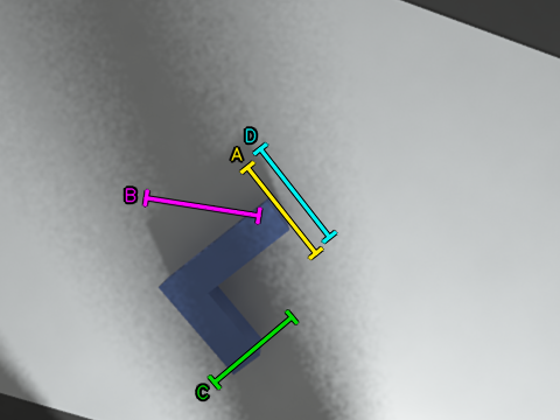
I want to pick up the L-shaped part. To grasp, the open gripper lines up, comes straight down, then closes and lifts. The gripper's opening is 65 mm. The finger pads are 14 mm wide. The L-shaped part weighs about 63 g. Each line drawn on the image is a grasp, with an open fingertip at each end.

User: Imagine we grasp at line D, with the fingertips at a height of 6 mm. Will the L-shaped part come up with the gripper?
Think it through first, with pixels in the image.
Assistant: Open fingertips: (260, 149) and (329, 237)
Way in: clear.
Between the pads: nothing. They close 7 mm to the side of it.
Answer: No.
